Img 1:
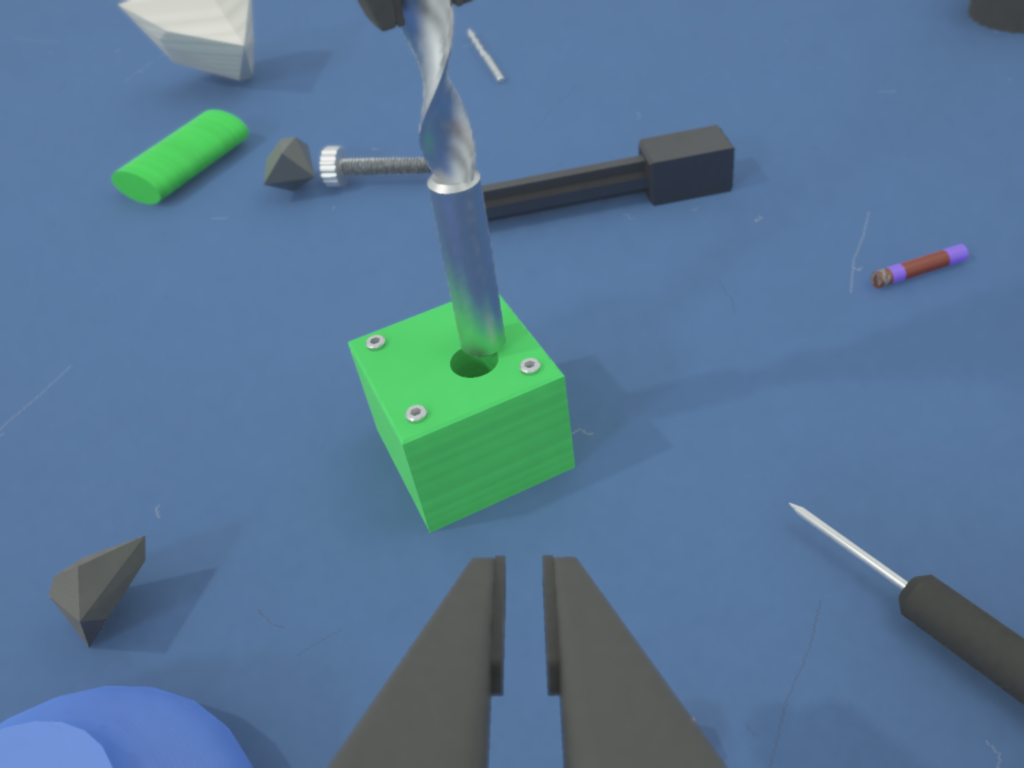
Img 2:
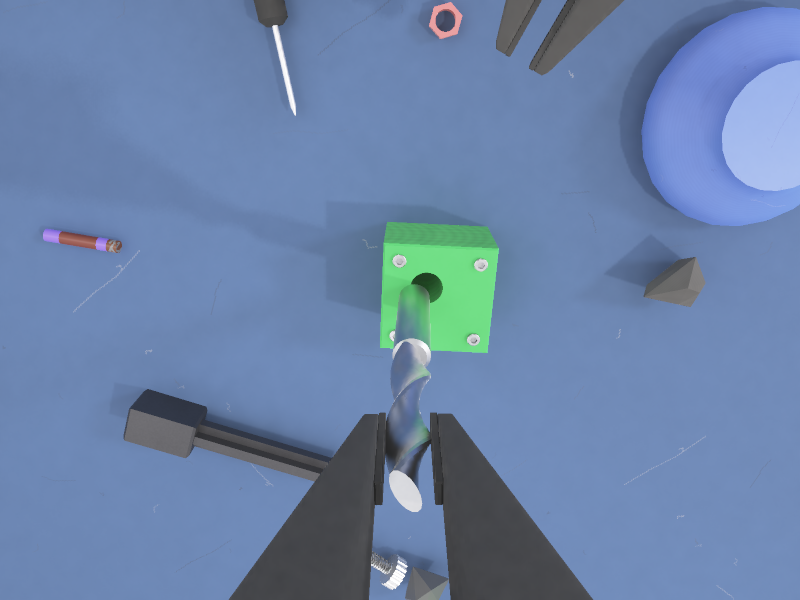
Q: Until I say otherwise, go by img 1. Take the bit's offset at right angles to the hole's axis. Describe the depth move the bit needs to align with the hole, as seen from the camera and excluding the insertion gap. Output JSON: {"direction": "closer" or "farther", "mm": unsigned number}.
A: {"direction": "closer", "mm": 4.4}
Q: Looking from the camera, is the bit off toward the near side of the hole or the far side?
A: Far side
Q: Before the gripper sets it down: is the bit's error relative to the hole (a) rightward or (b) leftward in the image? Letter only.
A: a
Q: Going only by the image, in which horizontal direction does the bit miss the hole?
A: Rightward
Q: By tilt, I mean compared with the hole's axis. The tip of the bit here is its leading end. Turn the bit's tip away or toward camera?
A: away
